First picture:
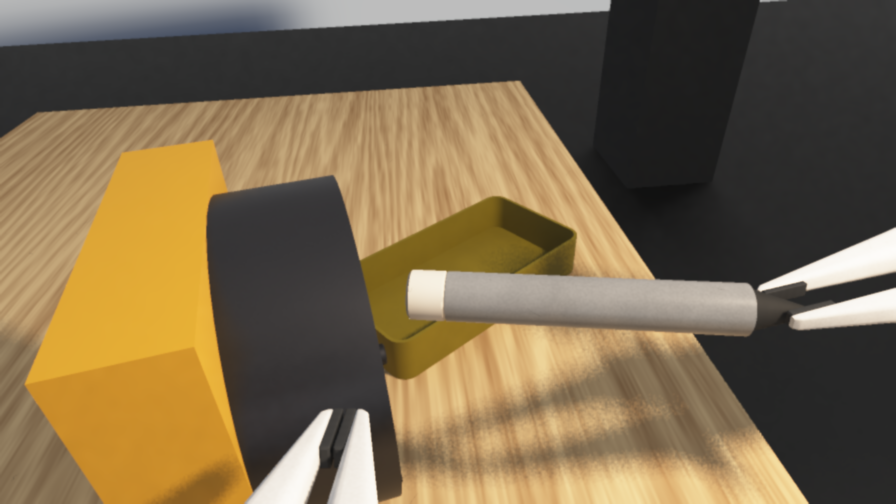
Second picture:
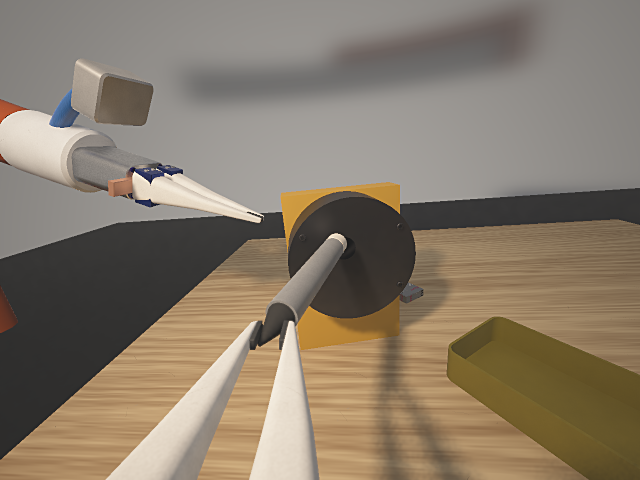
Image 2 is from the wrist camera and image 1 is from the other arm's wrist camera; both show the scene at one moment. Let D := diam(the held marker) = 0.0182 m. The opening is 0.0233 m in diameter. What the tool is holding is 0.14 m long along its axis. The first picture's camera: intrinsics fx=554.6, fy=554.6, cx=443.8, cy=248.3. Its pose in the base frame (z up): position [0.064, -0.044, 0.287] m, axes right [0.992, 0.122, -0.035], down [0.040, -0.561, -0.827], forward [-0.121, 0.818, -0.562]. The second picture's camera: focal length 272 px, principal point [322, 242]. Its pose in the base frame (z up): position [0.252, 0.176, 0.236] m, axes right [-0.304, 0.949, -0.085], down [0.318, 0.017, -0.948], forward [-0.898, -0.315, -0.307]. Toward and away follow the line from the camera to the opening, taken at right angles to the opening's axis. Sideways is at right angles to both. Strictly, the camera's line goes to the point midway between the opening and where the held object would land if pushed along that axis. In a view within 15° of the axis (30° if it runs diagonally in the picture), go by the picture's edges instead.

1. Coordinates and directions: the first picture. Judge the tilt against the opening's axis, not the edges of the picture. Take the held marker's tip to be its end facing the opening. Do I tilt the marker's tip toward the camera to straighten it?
Yes.

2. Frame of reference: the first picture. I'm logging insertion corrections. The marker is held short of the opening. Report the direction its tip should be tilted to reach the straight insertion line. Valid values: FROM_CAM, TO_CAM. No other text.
TO_CAM

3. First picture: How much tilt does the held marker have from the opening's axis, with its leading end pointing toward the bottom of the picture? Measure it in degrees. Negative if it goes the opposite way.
-15

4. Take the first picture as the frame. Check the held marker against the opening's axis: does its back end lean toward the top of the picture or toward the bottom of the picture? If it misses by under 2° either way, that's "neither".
Down

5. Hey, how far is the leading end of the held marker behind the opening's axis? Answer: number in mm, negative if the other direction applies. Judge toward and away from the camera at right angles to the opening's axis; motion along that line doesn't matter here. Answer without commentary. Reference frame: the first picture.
-14.9

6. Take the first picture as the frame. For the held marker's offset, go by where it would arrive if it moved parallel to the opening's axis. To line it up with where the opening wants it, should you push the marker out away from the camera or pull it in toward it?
Push out
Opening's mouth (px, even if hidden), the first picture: [362, 315]
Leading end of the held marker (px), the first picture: [409, 294]
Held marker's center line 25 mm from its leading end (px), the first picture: [477, 297]
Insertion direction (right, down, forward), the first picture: [-0.95, 0.20, -0.23]
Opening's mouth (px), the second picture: [344, 248]
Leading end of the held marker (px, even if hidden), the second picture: [337, 242]
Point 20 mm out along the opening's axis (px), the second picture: [348, 255]
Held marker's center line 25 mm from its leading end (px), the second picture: [329, 252]
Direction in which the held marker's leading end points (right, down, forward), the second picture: [0.29, -0.32, 0.90]
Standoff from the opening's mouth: 17.5 mm
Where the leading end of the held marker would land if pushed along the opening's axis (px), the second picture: [334, 237]
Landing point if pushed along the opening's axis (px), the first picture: [362, 304]
